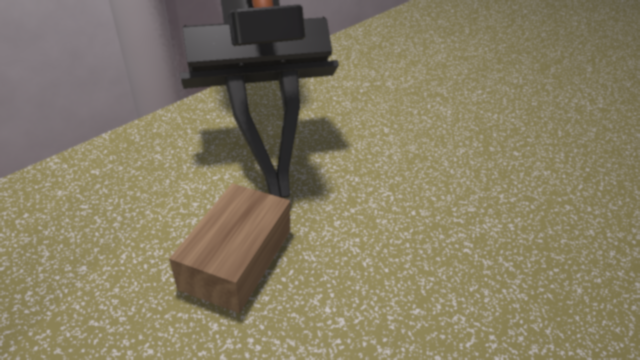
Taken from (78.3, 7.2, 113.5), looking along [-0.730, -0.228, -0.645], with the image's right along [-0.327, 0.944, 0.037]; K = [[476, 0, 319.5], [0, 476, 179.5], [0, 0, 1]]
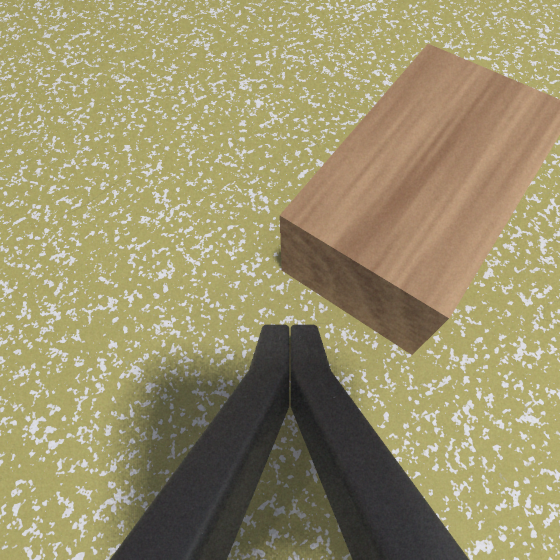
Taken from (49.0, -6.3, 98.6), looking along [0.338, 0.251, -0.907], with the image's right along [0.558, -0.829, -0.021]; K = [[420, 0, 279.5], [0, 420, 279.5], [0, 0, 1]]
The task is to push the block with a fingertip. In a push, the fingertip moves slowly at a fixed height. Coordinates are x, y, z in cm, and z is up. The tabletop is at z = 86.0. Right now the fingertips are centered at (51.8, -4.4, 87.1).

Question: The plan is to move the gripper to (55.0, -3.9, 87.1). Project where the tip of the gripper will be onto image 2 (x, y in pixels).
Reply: (331, 252)

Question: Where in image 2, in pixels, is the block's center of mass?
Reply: (420, 193)

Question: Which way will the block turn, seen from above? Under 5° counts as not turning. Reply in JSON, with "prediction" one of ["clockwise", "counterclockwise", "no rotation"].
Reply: {"prediction": "clockwise"}

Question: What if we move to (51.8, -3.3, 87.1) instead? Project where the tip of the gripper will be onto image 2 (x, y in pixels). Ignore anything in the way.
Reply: (256, 323)

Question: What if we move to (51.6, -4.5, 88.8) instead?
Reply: (288, 332)
